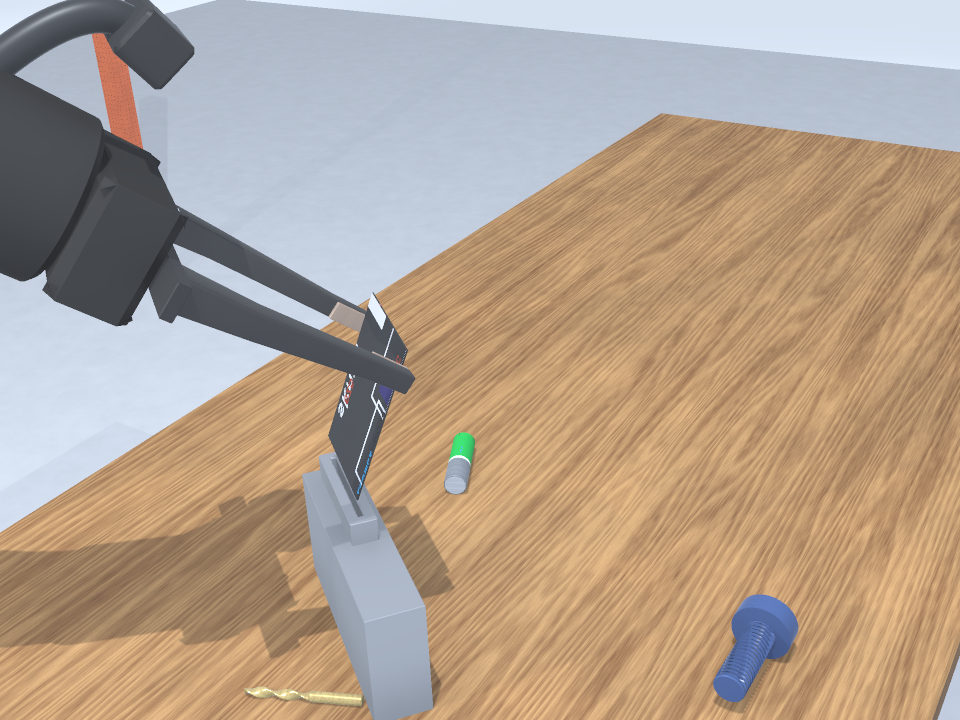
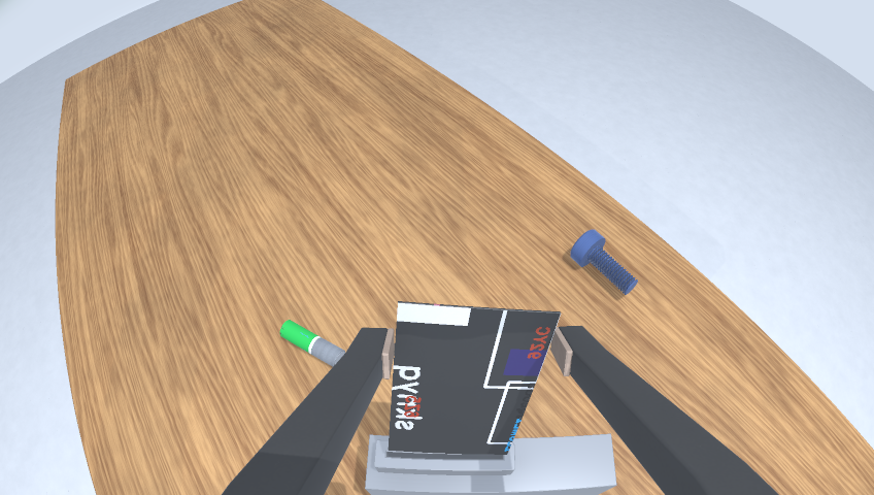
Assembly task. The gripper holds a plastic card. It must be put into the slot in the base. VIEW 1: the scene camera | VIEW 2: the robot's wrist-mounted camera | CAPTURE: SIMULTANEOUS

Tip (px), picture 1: [342, 467]
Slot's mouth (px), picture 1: [346, 485]
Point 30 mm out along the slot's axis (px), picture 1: [341, 435]
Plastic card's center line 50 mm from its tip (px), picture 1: [369, 383]
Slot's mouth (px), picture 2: [445, 456]
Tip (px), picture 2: [448, 453]
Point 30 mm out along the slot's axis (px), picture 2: [446, 440]
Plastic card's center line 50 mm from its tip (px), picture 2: [465, 381]
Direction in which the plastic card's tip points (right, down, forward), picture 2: [-0.11, 0.84, 0.53]
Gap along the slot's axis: 12.5 mm
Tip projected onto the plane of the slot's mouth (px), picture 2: [447, 458]
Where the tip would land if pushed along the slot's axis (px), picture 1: [344, 487]
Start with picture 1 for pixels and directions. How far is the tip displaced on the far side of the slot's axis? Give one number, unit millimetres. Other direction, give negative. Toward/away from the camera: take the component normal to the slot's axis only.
-1.6
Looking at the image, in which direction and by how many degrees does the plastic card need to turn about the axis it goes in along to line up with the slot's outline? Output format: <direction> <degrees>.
clockwise 2
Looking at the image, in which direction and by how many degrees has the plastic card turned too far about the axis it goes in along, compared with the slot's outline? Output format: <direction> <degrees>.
counterclockwise 2
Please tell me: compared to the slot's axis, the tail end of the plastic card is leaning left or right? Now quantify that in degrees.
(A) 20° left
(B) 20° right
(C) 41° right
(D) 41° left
B
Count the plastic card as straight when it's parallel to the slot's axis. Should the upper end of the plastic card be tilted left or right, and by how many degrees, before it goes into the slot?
Left, 20 degrees
